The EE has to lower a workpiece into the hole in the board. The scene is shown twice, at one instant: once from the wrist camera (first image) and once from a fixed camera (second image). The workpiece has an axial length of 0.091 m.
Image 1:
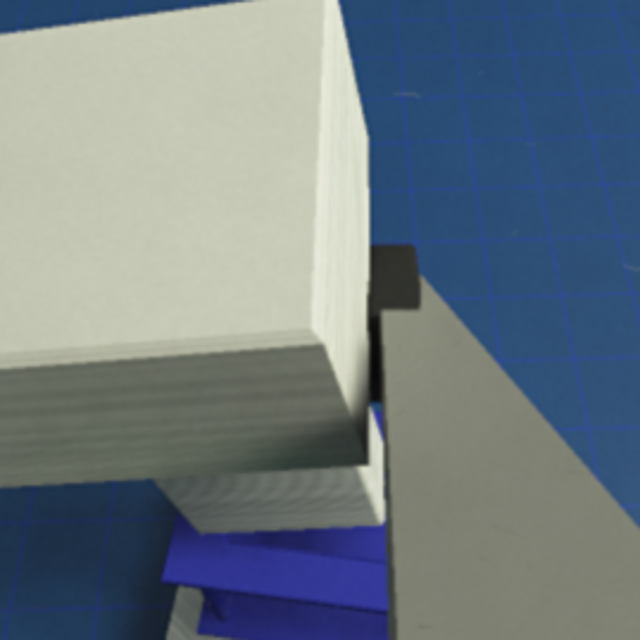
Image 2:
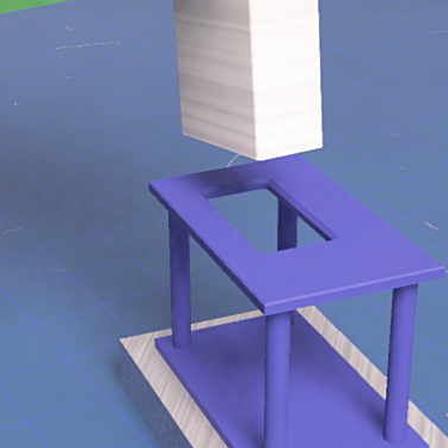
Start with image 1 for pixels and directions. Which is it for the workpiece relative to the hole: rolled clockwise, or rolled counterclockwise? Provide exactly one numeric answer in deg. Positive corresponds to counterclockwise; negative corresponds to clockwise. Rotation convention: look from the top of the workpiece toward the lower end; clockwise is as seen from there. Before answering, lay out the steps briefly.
Across its lower end, its midline runs from [201, 490] to [383, 480]
Matched to the hole, that would run from [203, 479] to [382, 492]
So it's rolled about 7° counterclockwise
=> 7
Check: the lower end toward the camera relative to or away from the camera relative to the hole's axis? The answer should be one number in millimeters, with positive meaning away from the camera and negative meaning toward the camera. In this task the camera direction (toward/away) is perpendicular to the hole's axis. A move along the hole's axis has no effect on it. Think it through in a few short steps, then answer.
Image 1: lower end at [290, 485], hole at [318, 507]
Image 2: lower end at [249, 139], hole at [265, 213]
Let g be the gap along the axis, d the offset away from image 1's camera, and s the offset to the right in image 1
s ≈ -4.6 mm
In image 1 it looks 4.6 mm out along the axis: 0.32 g + 0.95 d + 0.04 s = 4.6
In image 2 it looks 16.3 mm out along the axis: 0.9 g + 0.29 d - 0.31 s = 16.3
Solving: g = 16.7 mm, d = -0.6 mm
=> -0.6
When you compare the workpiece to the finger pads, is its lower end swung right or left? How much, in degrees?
right, 9°
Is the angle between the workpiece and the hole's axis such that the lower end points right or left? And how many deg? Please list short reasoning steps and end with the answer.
Lower end at [290, 485]
50 mm back along its center line: [213, 350]
If it were straight, that would be at [265, 357]
The difference has a component of 50.9 px left
At about 7.21 px/mm, that's 50.9 / 7.21 = 7.1 mm
Its top leans asin(7.1 / 50) = 8° that way, so its lower end points right
=> right, 8°
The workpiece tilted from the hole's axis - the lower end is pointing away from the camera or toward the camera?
toward
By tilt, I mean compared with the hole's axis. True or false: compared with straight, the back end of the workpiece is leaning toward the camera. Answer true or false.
false
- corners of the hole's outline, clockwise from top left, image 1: [242, 457], [409, 478], [401, 561], [224, 538]
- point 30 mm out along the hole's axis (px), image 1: [311, 449]
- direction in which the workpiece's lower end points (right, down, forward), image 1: [0.17, 0.62, 0.77]
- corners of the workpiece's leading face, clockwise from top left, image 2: [180, 133], [240, 121], [324, 146], [258, 160]
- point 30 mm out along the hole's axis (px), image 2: [266, 86]
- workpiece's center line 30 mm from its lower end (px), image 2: [242, 3]
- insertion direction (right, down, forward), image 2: [0.07, 0.88, 0.47]
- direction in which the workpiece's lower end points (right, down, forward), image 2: [0.10, 0.94, 0.33]
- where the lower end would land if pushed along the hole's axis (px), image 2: [248, 207]
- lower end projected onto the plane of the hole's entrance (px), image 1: [296, 515]
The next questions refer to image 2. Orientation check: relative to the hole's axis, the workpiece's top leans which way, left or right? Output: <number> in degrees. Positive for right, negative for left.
-3
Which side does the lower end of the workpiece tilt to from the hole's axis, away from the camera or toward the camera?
toward
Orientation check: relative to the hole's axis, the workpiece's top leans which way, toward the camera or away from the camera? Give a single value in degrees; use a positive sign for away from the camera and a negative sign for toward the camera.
8
